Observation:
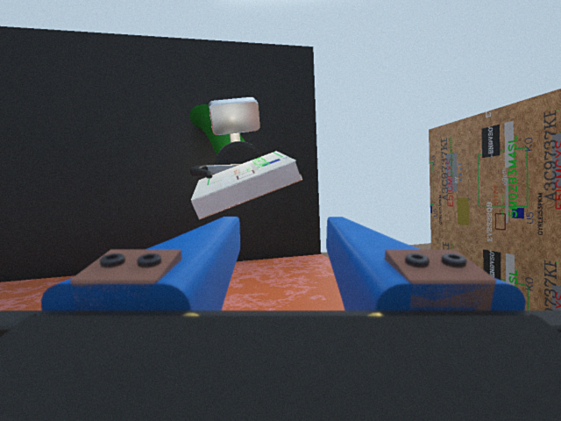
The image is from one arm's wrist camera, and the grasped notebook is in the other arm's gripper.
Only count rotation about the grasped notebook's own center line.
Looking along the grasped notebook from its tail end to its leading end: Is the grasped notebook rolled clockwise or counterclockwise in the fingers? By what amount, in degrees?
clockwise, 19°

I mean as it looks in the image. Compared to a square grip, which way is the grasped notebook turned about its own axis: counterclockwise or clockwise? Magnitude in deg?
counterclockwise, 19°

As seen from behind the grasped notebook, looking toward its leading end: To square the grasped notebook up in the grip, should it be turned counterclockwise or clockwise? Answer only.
counterclockwise
